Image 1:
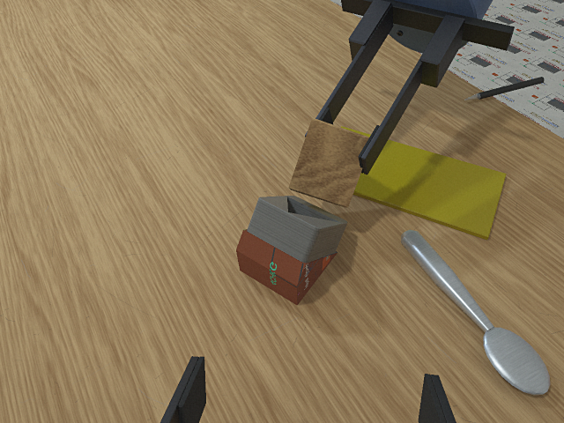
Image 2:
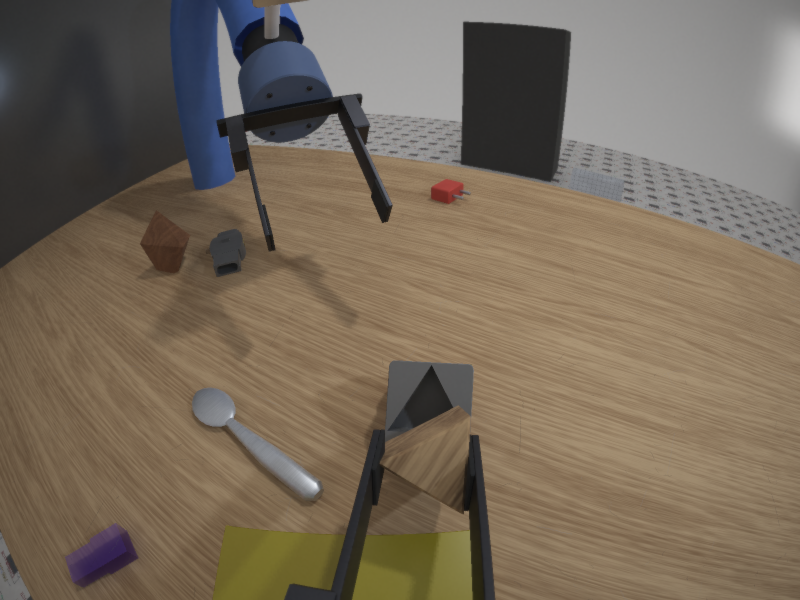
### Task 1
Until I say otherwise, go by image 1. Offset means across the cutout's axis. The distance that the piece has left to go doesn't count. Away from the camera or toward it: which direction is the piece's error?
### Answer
Away from the camera.

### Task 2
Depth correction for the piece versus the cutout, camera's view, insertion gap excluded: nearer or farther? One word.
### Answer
nearer

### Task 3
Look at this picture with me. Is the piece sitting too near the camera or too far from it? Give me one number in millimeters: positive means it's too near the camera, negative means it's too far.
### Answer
-16.6 mm

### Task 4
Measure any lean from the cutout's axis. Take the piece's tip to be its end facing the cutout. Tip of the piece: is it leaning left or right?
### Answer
Right.

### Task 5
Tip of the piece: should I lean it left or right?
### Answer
Left.

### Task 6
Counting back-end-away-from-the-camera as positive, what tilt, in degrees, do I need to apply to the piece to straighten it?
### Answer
-3 degrees

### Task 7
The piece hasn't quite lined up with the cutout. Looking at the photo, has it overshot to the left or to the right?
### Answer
It has overshot to the right.

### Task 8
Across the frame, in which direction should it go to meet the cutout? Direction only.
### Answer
left

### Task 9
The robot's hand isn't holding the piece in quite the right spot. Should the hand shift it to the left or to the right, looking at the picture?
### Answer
It should shift it to the left.
